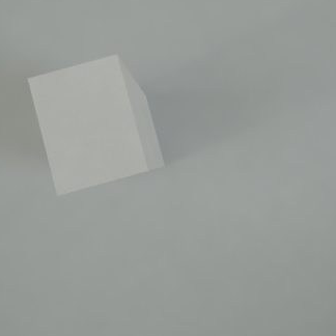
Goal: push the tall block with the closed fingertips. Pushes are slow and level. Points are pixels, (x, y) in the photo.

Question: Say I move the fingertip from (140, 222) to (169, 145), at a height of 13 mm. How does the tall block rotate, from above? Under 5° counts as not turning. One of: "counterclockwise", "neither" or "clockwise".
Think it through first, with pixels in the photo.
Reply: In the photo, it goes mostly up.
The center of mass is at (112, 133). Projected to the push's height, it's at (125, 137).
The push's line passes right of the center of mass.
Pushing up, right of the center of mass, turns it counterclockwise.
Answer: counterclockwise
